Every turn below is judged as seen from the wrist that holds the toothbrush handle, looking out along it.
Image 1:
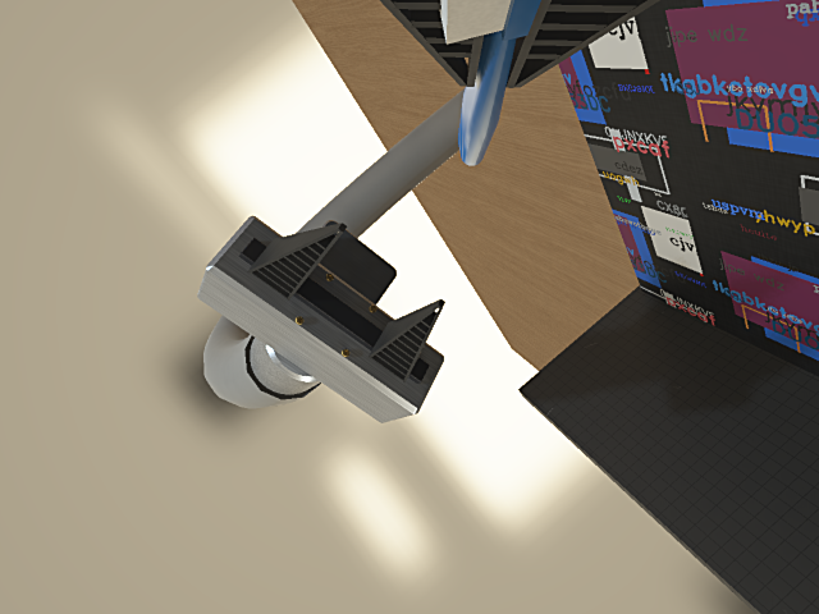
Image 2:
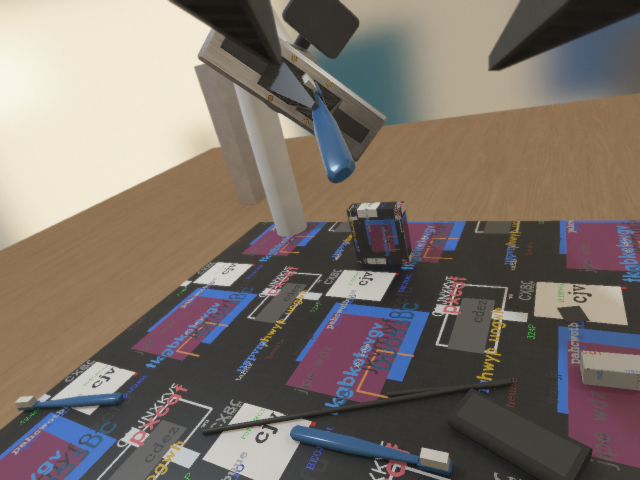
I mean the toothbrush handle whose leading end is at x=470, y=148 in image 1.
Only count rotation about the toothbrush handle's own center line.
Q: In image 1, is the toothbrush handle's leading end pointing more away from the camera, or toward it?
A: away

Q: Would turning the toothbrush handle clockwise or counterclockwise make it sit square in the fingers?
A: clockwise
